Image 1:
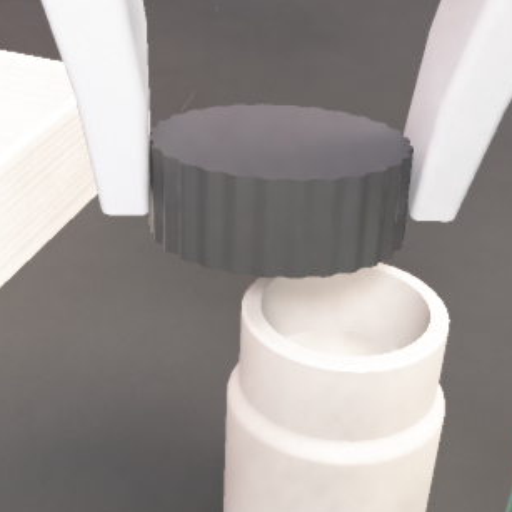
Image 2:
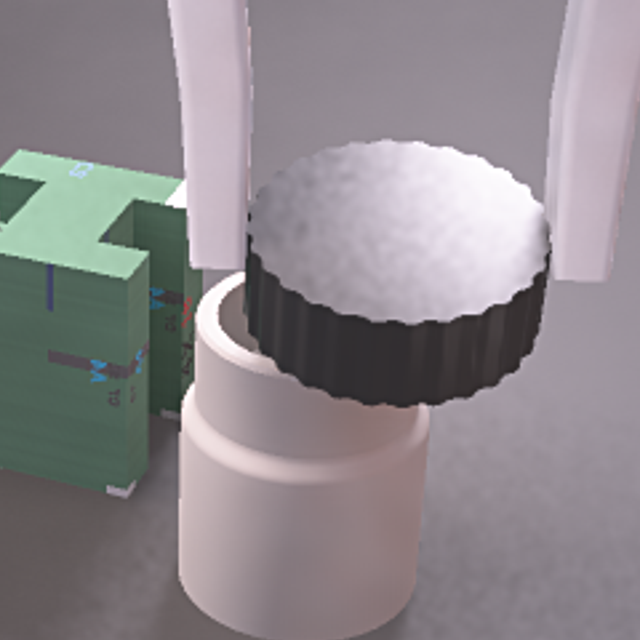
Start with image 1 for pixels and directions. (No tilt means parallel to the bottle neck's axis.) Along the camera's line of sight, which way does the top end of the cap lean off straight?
Away from the camera

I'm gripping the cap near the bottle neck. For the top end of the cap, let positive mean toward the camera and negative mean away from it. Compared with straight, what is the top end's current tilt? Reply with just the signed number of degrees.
-8

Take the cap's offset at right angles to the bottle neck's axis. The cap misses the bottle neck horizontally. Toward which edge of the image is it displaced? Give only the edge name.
left

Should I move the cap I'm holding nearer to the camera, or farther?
I should move it nearer.

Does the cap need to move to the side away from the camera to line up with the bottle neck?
No
